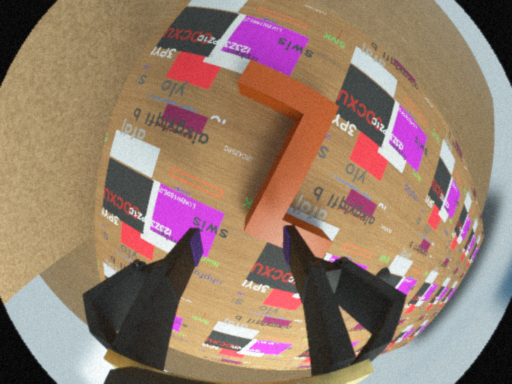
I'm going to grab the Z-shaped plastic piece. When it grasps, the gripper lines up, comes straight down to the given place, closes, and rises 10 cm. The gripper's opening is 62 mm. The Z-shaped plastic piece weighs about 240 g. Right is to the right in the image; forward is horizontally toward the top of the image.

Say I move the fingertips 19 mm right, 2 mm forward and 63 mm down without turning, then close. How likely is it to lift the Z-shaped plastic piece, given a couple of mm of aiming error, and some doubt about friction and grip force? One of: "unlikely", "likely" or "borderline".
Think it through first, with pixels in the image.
Open fingertips: (233, 211) and (290, 208)
Their height above the table: 7 mm
Way in: a finger hits the Z-shaped plastic piece at (295, 225).
Answer: unlikely

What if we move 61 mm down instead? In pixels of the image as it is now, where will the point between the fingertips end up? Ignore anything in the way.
(244, 212)

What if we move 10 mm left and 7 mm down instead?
(229, 235)
